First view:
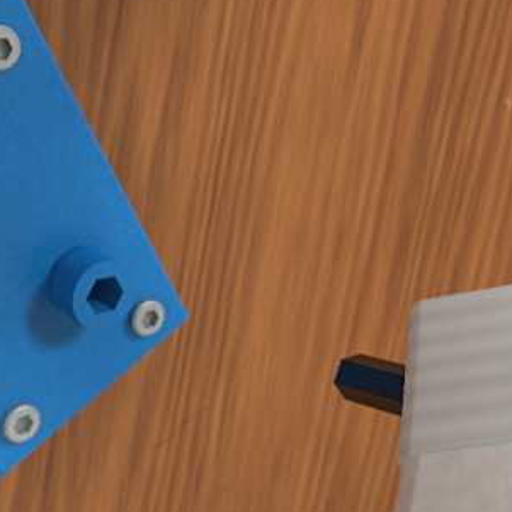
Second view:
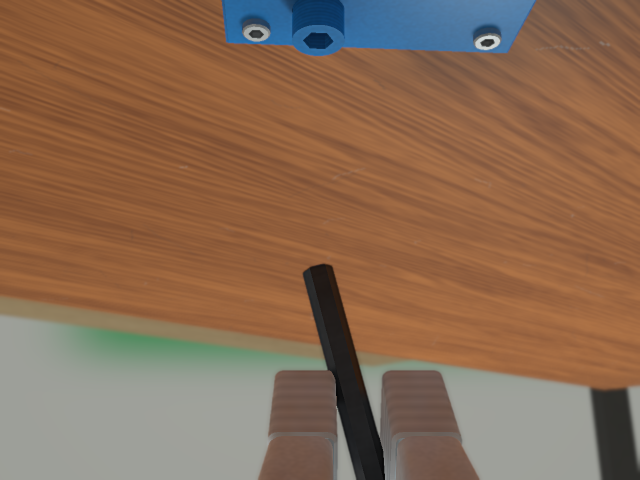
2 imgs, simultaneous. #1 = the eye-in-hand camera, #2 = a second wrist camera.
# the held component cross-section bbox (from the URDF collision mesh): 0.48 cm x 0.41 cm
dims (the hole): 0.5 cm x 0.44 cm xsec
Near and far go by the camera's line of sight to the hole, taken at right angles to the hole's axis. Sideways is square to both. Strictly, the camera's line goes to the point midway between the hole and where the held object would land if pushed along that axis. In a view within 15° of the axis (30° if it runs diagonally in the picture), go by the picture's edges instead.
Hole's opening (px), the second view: (318,40)

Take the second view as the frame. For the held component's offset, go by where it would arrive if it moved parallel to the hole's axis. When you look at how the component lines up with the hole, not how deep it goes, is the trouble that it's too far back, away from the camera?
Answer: Yes

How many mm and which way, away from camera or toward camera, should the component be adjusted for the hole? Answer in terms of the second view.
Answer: 5.6 mm toward the camera.
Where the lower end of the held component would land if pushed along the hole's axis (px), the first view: (141,264)
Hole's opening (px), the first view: (105,295)
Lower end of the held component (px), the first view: (351,376)

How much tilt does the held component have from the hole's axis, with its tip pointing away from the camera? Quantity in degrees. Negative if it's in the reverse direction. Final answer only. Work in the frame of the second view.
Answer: -2

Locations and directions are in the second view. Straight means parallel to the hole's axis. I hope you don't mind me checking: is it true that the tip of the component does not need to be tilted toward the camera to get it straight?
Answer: Yes
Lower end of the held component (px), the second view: (316,267)
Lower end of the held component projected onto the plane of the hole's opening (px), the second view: (317,60)
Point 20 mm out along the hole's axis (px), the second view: (318,152)
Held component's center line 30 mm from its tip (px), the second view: (370,467)
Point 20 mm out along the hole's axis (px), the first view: (208,354)
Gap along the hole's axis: 36.6 mm
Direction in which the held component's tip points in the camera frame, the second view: [-0.25, -0.93, 0.28]
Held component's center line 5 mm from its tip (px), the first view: (382,384)

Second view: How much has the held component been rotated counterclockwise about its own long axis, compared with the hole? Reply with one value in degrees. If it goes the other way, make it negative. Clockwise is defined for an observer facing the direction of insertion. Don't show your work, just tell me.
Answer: 4

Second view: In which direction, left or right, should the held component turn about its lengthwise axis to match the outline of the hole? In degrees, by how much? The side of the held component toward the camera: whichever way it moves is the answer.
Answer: Right, 4°

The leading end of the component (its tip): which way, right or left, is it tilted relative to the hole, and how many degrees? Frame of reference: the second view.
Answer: Left, 15°

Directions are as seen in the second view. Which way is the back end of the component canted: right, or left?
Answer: It's canted right.
